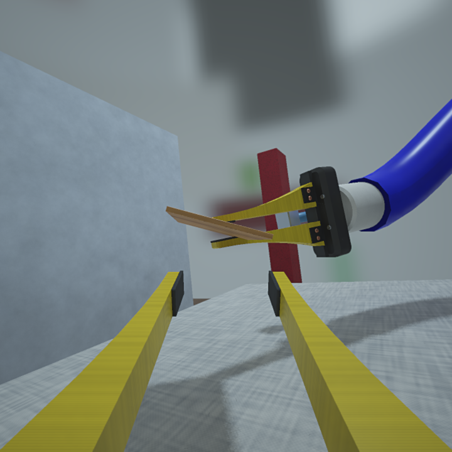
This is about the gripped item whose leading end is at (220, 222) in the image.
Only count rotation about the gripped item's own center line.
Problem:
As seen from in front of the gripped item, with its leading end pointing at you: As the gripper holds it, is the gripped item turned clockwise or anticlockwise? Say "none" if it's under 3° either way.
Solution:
Clockwise
